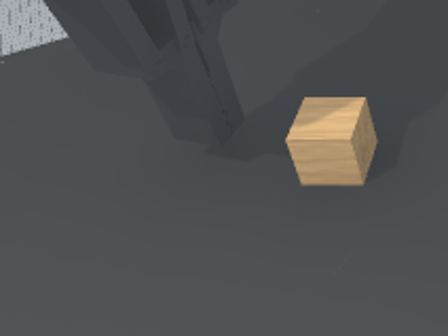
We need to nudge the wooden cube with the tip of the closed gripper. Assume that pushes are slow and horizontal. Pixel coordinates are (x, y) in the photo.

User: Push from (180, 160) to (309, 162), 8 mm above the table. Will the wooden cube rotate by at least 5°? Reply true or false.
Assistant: true
